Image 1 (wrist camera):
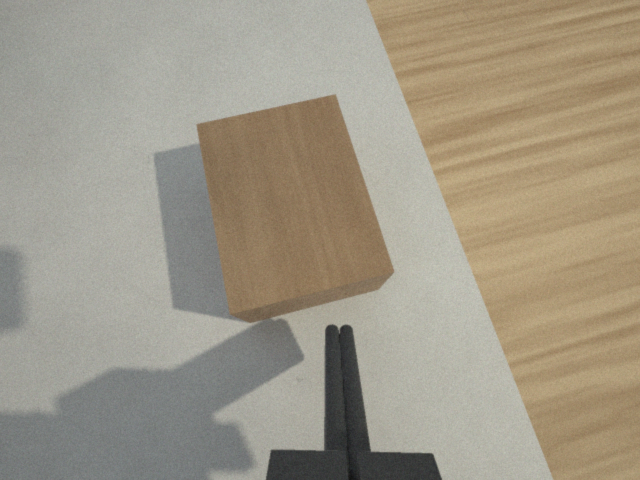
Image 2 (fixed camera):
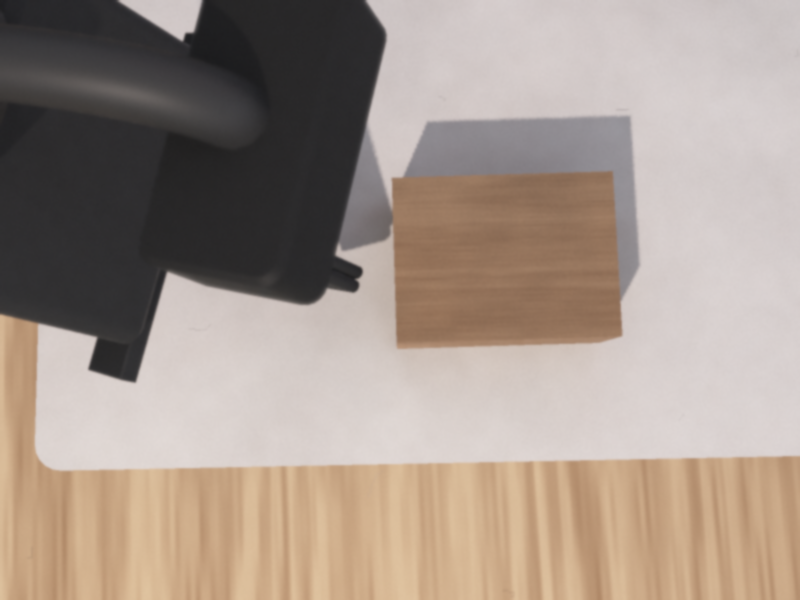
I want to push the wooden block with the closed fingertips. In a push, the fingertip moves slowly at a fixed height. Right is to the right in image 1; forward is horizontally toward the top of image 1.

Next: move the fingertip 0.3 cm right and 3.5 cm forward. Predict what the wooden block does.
It slides, and turns counterclockwise by about 15° (seen from above).

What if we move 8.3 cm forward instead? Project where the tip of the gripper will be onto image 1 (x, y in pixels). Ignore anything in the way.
[335, 150]
